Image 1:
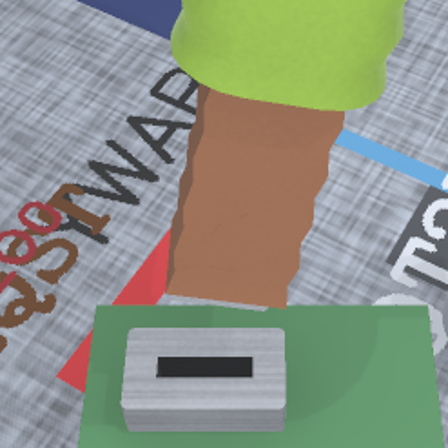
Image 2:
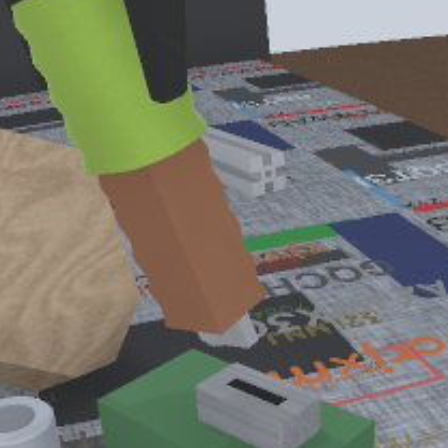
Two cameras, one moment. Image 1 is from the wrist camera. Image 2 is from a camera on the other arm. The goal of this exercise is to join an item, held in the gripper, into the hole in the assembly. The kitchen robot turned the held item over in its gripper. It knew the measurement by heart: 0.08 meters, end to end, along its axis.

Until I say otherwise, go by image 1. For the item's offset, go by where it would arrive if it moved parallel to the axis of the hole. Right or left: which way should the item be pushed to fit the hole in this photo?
It should be pushed to the left.
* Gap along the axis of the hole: 14 mm
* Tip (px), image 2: (229, 340)
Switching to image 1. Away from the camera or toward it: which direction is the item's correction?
Toward the camera.
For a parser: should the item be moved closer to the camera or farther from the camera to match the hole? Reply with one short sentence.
It should be moved closer to the camera.
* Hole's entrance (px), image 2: (256, 391)
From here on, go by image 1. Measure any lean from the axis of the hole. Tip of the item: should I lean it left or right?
Right.
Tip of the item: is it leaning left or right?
Left.
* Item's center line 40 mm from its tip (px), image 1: (272, 83)
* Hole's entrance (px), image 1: (204, 367)
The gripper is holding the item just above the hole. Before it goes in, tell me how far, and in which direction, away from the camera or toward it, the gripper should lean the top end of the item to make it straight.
11 degrees, toward the camera
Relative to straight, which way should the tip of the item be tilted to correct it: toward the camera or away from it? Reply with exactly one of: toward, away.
away
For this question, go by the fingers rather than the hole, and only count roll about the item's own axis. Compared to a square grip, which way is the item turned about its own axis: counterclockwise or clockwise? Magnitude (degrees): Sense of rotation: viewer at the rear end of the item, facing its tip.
Counterclockwise, 1°
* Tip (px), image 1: (218, 298)
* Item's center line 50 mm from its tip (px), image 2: (132, 122)
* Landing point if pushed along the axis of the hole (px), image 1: (221, 342)
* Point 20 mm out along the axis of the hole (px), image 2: (250, 308)
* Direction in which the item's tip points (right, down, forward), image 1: [-0.20, 0.79, 0.59]
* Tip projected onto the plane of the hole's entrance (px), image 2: (234, 396)
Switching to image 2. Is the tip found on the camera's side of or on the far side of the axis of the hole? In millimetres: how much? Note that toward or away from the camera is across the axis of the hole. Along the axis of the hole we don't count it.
Camera's side, 1 mm
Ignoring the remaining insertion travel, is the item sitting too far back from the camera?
No.
